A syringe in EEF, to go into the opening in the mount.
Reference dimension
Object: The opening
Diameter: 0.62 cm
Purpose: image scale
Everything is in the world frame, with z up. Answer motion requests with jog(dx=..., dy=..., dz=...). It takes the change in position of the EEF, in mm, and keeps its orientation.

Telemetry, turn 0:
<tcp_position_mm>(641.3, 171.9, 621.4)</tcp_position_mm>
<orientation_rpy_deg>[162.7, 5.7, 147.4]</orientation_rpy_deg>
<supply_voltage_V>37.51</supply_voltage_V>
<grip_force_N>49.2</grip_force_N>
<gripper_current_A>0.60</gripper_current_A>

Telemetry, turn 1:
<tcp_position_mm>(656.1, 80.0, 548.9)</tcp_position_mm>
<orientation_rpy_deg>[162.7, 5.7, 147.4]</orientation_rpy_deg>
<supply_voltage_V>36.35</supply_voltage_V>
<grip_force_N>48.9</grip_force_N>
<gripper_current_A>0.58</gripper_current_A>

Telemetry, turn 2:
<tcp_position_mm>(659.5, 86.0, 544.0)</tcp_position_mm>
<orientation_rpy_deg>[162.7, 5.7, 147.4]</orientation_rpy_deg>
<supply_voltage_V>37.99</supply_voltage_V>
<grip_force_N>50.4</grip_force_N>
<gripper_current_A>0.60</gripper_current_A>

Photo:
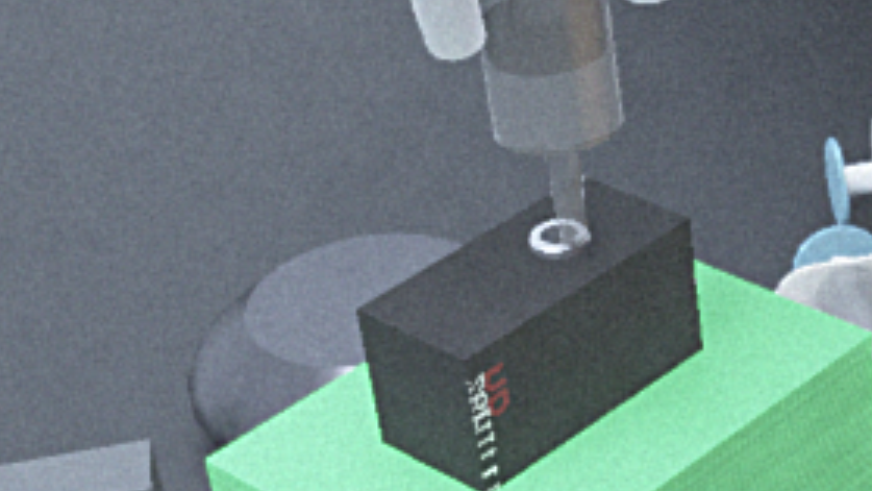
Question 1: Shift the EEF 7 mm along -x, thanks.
jog(dx=-7.0, dy=0.0, dz=0.0)
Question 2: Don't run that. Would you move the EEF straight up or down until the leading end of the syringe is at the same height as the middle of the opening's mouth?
jog(dx=0.0, dy=0.0, dz=-0.2)
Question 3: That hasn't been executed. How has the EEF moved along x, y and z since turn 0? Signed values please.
(18.2, -85.9, -77.4)
